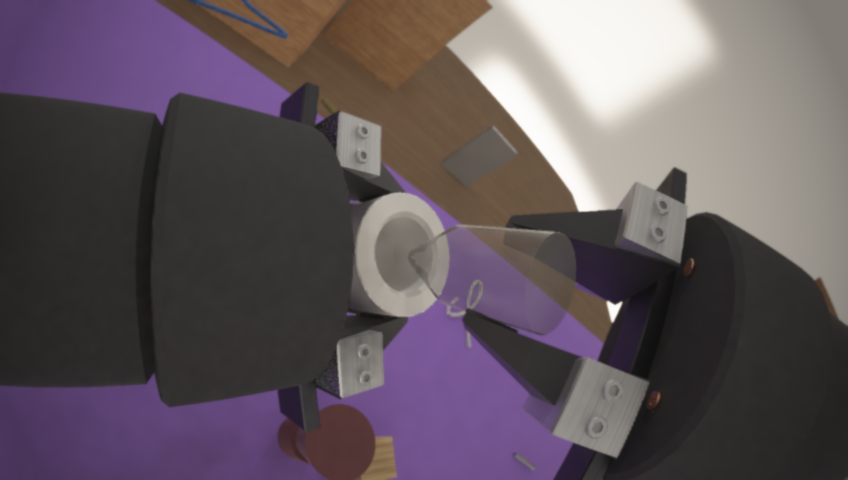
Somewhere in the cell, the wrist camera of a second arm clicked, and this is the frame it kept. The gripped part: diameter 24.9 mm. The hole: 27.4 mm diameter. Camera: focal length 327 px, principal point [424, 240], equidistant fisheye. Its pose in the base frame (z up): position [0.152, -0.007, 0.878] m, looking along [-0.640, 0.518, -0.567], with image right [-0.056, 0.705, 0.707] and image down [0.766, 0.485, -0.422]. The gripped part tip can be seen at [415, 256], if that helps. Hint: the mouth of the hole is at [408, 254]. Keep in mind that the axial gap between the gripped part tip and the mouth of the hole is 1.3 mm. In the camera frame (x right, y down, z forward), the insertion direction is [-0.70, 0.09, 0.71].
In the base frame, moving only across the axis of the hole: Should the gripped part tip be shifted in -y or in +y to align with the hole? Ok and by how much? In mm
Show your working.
Move down in the image ≈ -1.2 mm, along [0.79, 0.52, -0.33]
Move away from the camera ≈ -1.7 mm, along [-0.52, 0.85, 0.12]
y: -1.2 × 0.52 + -1.7 × 0.85 = -2.1 mm
=> -y, 2.1 mm

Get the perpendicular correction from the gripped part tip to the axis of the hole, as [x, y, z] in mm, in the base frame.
[0.0, -2.1, 0.2]

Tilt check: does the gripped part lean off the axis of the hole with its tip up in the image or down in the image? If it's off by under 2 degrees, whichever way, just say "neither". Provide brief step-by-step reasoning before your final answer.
Tip at [415, 256]
50 mm back along its center line: [537, 281]
If it were straight, that would be at [547, 244]
The difference has a component of 34.3 px down in the image
At about 3.96 px/mm, that's 34.3 / 3.96 = 8.7 mm
Its back end leans asin(8.7 / 50) = 10° that way, so its tip points up in the image
=> up

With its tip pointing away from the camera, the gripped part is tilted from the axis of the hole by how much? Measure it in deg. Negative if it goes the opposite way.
7

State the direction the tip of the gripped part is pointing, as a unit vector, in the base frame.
[-0.53, -0.07, -0.85]

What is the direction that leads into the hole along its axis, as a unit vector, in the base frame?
[-0.34, -0.08, -0.94]

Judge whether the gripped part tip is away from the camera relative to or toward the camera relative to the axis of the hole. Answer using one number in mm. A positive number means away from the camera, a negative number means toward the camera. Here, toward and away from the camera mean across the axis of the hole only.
1.7

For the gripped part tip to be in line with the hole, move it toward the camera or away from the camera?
toward

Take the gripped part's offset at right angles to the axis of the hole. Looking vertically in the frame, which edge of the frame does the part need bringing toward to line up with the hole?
The top edge

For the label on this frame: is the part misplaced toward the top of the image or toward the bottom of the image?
Bottom

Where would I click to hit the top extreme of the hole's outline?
[405, 215]

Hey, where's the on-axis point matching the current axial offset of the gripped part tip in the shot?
[411, 253]

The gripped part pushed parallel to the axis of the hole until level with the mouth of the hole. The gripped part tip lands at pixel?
[412, 257]
